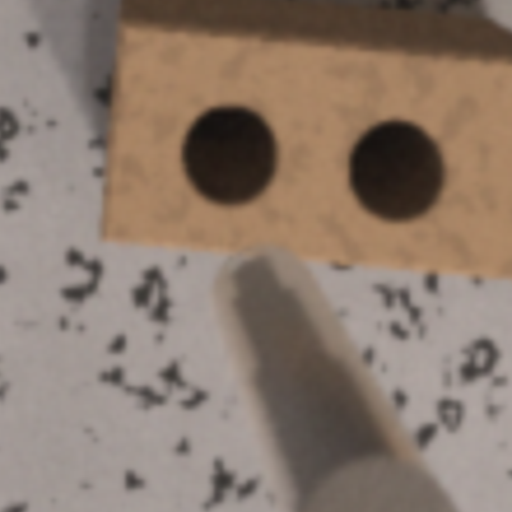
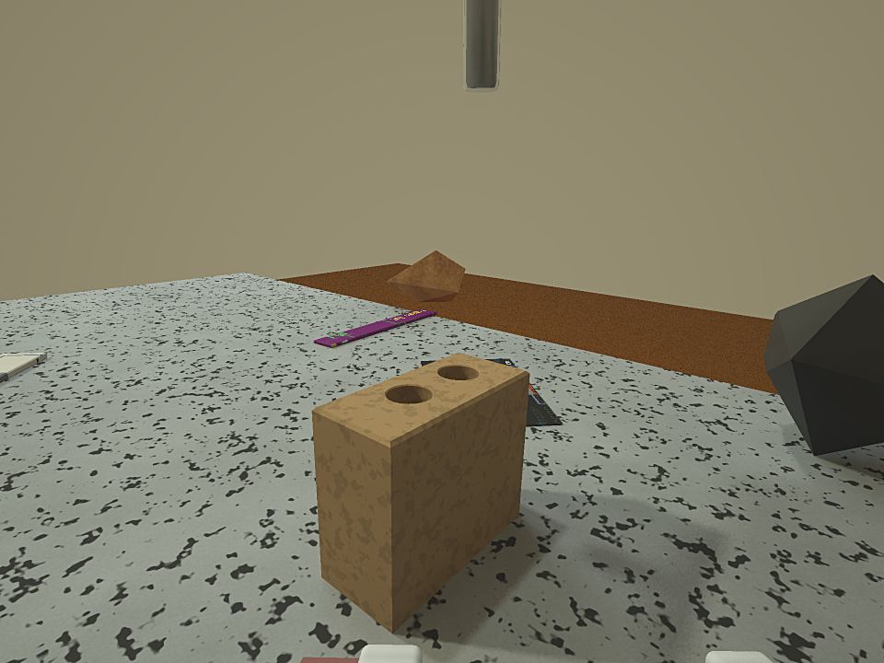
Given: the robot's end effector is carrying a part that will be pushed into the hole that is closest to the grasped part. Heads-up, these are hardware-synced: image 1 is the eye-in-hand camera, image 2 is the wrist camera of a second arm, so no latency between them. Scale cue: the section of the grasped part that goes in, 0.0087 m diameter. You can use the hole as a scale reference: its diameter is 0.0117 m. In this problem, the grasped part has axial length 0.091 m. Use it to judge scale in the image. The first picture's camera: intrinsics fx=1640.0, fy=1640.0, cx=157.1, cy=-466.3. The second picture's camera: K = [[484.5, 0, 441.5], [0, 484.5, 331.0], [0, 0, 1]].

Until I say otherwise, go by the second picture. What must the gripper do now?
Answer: Tilt the part's rear end 2.6 degrees away from the camera, pivoting on its tip. Move the part 3 mm left. Then slide it straight in.
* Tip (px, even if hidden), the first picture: (263, 299)
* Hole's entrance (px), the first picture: (230, 154)
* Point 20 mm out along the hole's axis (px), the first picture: (240, 190)
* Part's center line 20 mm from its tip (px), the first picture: (303, 385)
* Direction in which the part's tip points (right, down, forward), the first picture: [-0.07, 0.18, 0.98]
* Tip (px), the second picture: (481, 90)
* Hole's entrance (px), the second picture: (458, 372)
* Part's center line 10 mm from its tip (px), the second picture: (481, 43)
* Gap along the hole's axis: 72 mm
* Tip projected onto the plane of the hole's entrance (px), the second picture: (470, 372)
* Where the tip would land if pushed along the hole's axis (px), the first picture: (215, 131)
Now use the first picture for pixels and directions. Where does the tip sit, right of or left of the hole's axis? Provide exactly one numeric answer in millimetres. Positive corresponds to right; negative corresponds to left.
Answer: -2
